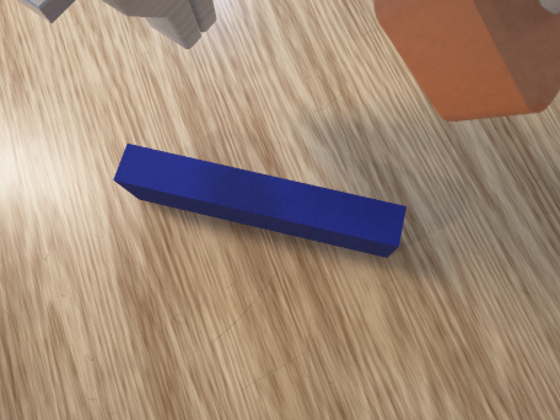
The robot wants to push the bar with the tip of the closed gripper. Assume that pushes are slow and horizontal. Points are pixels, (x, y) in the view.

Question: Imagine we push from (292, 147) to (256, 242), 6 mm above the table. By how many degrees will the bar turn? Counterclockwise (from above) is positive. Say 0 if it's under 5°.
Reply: -22
